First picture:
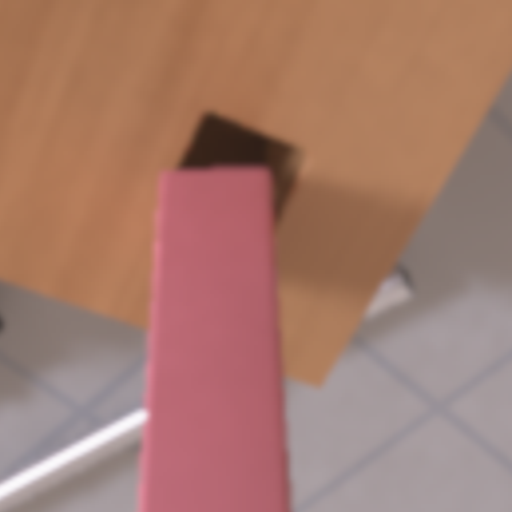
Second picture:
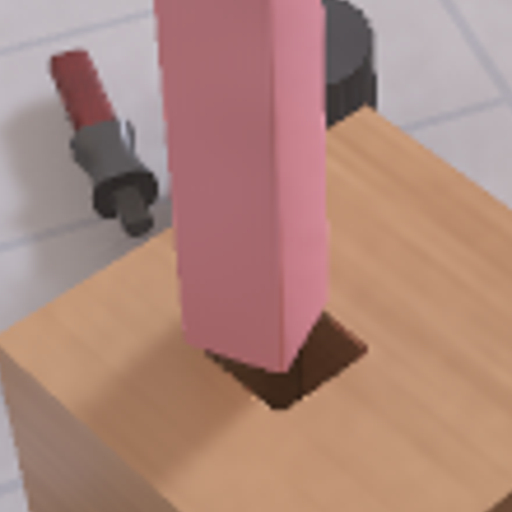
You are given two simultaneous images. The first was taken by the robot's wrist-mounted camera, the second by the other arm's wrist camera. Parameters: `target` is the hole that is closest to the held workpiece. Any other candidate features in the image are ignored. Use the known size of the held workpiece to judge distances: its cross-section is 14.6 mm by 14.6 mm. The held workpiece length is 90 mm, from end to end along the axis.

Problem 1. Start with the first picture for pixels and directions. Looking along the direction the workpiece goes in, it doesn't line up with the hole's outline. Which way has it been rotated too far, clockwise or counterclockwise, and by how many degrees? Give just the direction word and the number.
counterclockwise 25
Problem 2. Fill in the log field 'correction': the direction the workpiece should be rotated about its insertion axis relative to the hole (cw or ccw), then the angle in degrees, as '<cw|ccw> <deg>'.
cw 25
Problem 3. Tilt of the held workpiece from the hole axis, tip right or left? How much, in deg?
left, 1 deg
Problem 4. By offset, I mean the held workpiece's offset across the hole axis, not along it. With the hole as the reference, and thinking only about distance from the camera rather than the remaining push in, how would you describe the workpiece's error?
Further from the camera than the target
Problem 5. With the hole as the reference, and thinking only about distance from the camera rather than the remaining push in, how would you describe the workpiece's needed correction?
Closer to the camera
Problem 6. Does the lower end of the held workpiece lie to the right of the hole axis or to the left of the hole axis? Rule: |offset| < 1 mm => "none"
left
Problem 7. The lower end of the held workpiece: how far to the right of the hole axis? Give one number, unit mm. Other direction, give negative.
-2.5
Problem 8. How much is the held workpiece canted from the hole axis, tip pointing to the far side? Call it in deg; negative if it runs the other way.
3
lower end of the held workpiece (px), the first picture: (217, 218)
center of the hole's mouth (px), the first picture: (237, 178)
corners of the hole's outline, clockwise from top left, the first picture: (206, 111), (311, 154), (265, 240), (164, 201)
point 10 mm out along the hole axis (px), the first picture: (236, 218)
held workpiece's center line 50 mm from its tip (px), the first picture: (218, 449)
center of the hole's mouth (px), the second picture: (286, 350)
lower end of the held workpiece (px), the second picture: (256, 318)
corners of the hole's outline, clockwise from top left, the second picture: (205, 350), (293, 290), (367, 350), (278, 412)
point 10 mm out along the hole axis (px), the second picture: (281, 297)
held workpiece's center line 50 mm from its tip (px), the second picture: (241, 38)
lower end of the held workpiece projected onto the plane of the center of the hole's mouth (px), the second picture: (257, 324)
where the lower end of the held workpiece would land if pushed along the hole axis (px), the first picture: (217, 213)
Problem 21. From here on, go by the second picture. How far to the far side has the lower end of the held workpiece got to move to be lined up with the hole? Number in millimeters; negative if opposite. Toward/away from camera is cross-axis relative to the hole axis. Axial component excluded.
-5.2
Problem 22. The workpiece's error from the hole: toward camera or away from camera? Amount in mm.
Away from camera, 5.2 mm.
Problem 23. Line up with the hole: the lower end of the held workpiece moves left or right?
right
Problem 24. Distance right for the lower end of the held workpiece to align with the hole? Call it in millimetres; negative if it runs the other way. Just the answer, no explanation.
3.4
